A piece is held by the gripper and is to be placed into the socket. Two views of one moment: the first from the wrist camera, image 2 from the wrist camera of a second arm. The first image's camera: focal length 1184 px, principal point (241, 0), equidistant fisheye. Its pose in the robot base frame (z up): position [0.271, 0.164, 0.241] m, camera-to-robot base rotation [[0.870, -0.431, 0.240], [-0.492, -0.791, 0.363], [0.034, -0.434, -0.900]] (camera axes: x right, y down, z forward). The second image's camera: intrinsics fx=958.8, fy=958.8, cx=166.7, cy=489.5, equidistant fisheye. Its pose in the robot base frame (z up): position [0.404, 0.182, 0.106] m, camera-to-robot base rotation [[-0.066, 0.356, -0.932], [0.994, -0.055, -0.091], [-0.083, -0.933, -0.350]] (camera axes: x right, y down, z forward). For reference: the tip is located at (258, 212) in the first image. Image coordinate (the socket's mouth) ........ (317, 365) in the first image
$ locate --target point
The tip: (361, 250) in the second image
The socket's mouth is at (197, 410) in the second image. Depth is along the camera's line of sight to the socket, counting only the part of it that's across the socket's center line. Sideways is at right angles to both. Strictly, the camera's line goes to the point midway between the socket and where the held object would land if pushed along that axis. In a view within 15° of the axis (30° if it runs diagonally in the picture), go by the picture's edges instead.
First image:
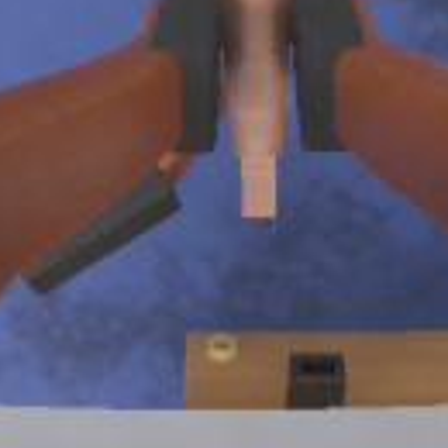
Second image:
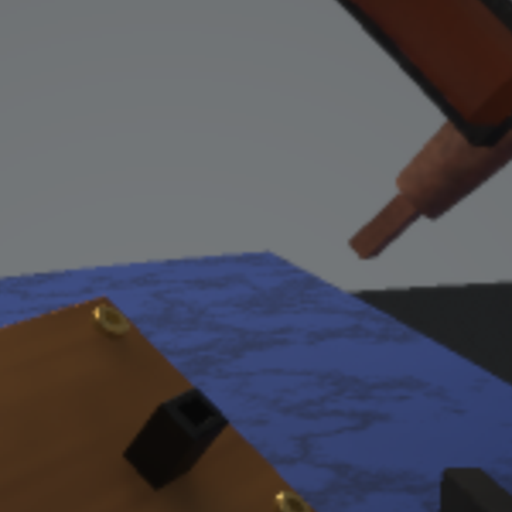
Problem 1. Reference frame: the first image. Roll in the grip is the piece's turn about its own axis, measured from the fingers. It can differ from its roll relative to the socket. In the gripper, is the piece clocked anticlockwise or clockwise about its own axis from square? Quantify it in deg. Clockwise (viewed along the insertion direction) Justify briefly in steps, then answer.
Across its tip, its midline runs from (242, 212) to (275, 212)
Square in the fingers, that would run from (242, 212) to (275, 212)
So it's rolled about 0°
Answer: 0 degrees
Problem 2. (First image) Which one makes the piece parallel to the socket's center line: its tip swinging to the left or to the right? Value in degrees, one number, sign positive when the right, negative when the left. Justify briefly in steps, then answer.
Tip at (258, 212)
20 mm back along its center line: (257, 65)
If it were straight, that would be at (264, 73)
The difference has a component of 7.9 px to the left
At about 8.17 px/mm, that's 7.9 / 8.17 = 1.0 mm
Its tail end leans asin(1.0 / 20) = 3° that way, so its tip points to the right
Answer: -3
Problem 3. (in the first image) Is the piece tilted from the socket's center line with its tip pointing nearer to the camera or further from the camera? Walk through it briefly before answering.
Tip at (258, 212)
20 mm back along its center line: (257, 65)
If it were straight, that would be at (264, 73)
The difference has a component of 8.5 px further from the camera
At about 3.56 px/mm, that's 8.5 / 3.56 = 2.4 mm
Its tail end leans asin(2.4 / 20) = 7° that way, so its tip points nearer to the camera
Answer: nearer
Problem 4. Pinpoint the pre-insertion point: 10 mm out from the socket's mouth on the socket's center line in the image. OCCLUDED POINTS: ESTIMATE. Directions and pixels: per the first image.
(322, 309)
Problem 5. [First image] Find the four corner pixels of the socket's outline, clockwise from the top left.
(300, 358), (333, 358), (335, 373), (301, 373)
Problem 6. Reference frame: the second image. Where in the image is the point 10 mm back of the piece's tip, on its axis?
(424, 191)
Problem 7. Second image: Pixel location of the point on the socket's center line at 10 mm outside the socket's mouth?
(243, 351)
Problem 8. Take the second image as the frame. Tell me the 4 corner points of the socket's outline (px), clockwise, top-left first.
(176, 406), (198, 395), (216, 414), (195, 426)
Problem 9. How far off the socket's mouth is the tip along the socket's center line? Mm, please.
25.0 mm
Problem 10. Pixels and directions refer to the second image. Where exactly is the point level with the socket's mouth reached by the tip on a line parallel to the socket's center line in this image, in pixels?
(242, 397)
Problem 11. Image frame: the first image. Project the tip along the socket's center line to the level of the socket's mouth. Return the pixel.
(252, 360)
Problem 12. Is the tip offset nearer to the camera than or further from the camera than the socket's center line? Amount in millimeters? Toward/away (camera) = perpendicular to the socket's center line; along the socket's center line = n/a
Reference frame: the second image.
8.6 mm further
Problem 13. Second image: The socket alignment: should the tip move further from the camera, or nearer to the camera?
nearer
